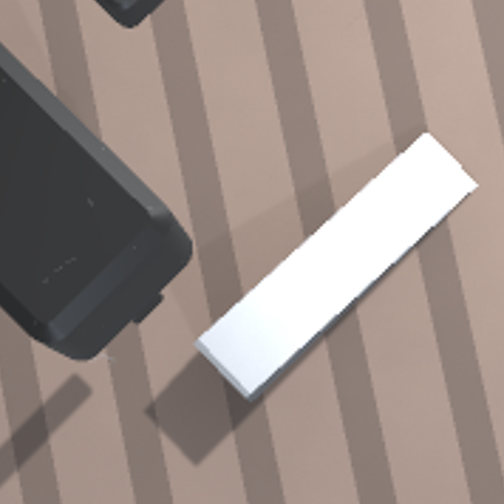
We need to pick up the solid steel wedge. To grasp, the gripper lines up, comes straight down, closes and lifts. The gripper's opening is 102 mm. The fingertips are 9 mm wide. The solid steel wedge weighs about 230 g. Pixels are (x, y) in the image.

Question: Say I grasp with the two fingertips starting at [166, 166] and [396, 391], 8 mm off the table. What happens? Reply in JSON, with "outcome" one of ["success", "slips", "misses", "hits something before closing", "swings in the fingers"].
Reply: {"outcome": "success"}
